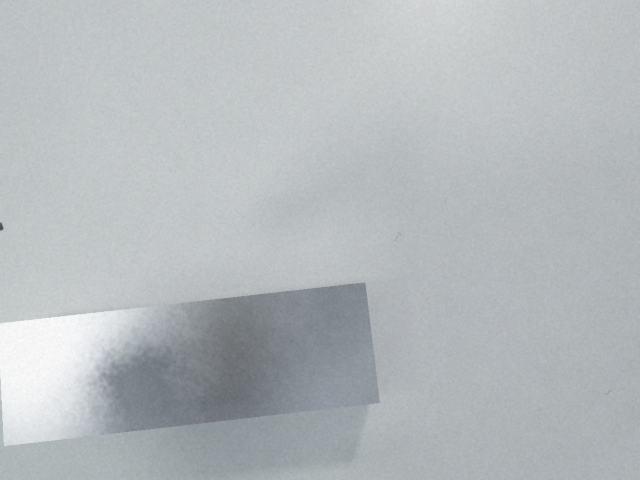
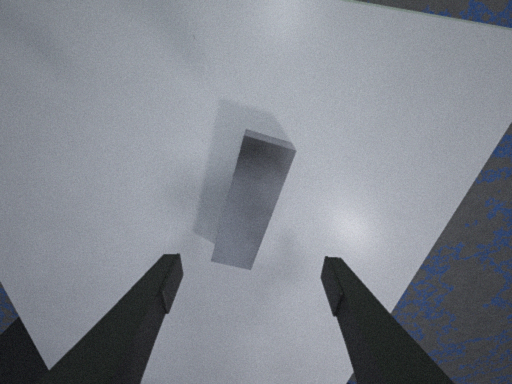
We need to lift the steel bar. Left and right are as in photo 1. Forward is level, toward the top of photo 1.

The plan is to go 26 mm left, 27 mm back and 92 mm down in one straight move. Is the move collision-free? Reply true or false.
false
